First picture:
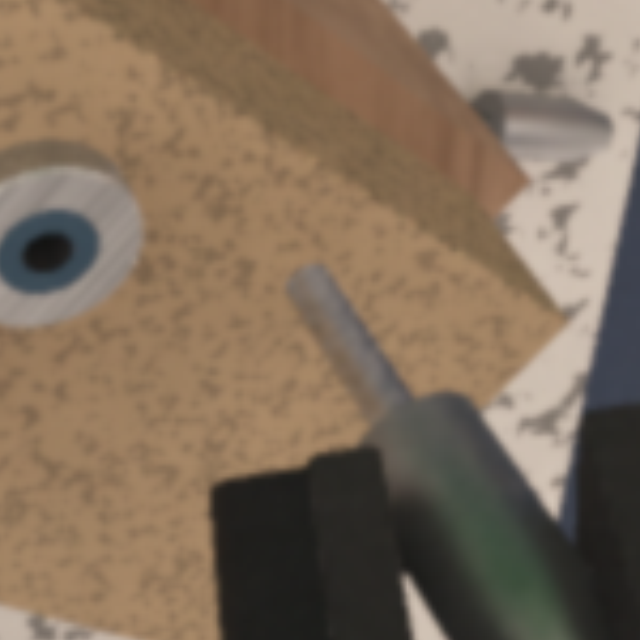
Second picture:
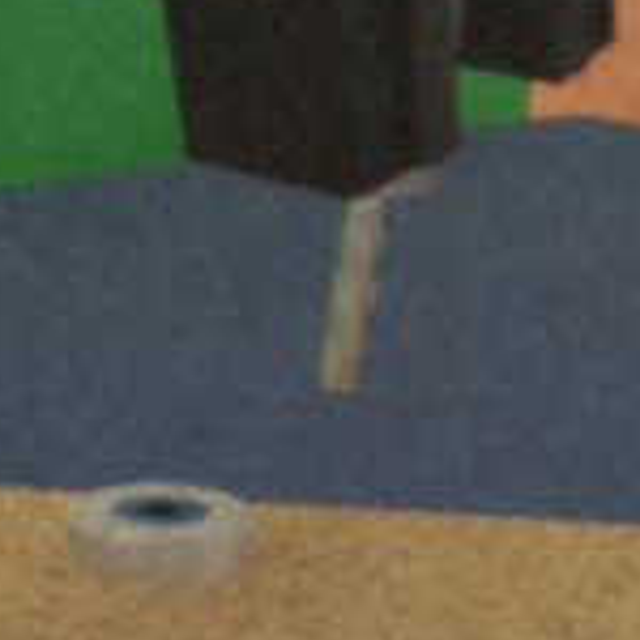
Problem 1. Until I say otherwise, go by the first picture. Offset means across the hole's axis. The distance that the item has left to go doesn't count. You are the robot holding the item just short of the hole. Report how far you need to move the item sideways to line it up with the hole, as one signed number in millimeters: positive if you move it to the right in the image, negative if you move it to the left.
-17.0 mm
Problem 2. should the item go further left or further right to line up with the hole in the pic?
further left
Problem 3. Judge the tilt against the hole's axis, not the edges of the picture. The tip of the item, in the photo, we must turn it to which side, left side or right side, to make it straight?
right
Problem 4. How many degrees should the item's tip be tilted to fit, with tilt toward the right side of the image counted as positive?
2°
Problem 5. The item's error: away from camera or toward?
Away from the camera.
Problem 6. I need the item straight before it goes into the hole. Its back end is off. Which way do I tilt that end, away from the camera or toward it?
Toward the camera.
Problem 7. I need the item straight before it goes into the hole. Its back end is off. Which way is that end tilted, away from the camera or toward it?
Away from the camera.
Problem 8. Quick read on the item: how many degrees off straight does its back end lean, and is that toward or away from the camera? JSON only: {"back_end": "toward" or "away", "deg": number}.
{"back_end": "away", "deg": 6}
